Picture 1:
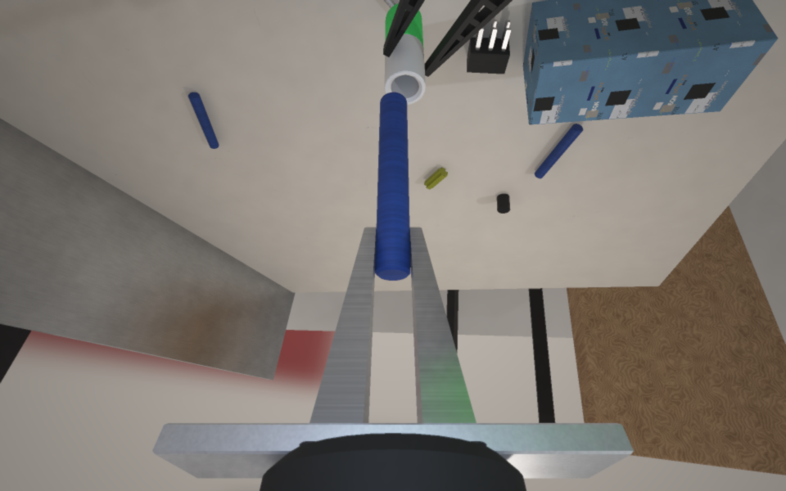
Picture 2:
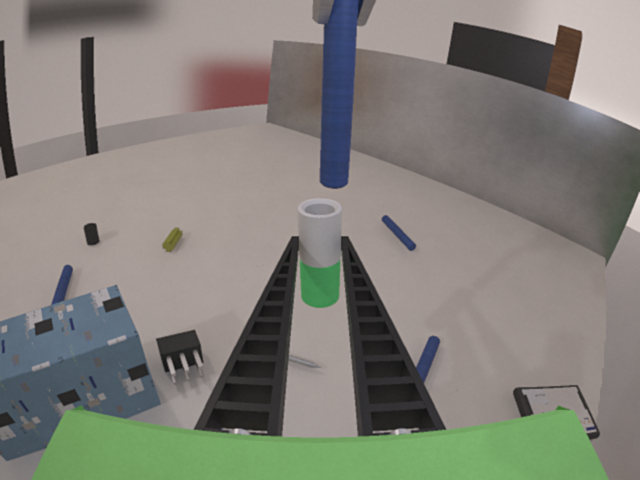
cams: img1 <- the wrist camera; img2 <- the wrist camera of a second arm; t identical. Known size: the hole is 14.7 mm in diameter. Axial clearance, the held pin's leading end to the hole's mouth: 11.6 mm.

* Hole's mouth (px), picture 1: (405, 89)
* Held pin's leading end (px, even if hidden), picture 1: (393, 102)
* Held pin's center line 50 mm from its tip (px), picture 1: (393, 183)
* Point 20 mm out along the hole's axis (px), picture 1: (405, 118)
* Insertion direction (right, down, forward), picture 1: [0.00, -0.92, 0.40]
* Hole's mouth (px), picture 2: (319, 206)
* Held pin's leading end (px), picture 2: (333, 183)
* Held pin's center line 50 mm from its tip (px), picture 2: (338, 75)
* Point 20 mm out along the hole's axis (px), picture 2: (319, 167)
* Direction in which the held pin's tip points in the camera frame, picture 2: [-0.03, 0.84, 0.54]
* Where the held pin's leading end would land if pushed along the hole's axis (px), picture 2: (333, 206)
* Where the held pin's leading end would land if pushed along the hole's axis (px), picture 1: (393, 85)
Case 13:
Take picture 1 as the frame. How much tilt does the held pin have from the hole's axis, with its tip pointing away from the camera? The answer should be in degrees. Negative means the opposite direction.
3
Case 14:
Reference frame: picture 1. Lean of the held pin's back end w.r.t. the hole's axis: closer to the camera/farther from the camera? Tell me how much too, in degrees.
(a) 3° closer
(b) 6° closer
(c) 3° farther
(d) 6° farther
a
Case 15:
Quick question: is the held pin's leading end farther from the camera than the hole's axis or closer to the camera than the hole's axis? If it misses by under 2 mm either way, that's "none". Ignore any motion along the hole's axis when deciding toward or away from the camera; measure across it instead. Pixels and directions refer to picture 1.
Closer
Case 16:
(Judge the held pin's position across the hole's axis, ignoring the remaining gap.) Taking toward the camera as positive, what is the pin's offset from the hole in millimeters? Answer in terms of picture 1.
2.9 mm
